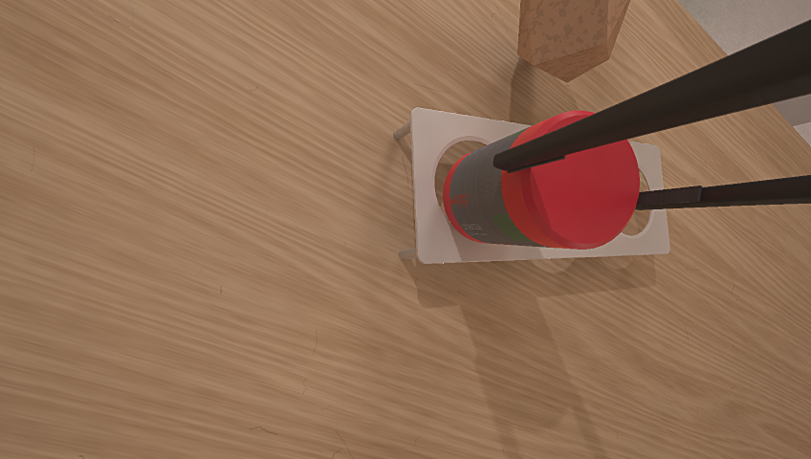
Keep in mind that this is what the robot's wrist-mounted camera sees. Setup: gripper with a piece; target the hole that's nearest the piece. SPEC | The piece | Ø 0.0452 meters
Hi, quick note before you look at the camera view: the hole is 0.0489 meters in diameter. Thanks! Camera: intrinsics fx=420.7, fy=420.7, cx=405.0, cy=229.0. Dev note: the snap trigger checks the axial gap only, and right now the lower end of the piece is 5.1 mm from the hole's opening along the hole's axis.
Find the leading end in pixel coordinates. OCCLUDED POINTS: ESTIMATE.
[484, 196]

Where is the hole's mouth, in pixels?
[477, 187]

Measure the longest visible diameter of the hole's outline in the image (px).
98 px

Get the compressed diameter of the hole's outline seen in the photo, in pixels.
77 px

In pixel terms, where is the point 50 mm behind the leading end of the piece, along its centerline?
[544, 186]

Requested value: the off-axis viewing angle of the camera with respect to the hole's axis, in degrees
39 degrees

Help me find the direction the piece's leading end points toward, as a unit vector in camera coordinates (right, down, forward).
[-0.26, 0.00, 0.96]

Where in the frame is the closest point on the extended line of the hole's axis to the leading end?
[483, 185]

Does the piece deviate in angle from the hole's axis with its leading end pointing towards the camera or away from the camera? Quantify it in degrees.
away, 14 degrees

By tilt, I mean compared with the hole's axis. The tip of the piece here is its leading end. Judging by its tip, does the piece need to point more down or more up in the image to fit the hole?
down

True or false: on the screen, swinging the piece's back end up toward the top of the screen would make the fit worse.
False
